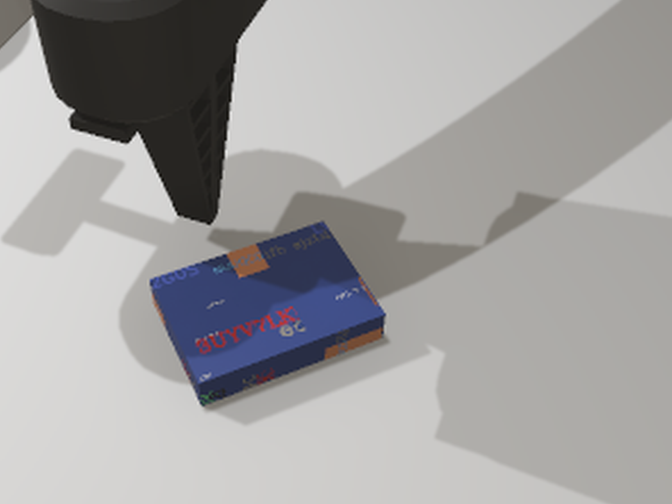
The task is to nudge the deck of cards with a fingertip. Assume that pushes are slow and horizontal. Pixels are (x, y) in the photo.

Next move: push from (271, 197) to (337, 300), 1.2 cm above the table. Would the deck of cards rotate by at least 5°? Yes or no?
Yes
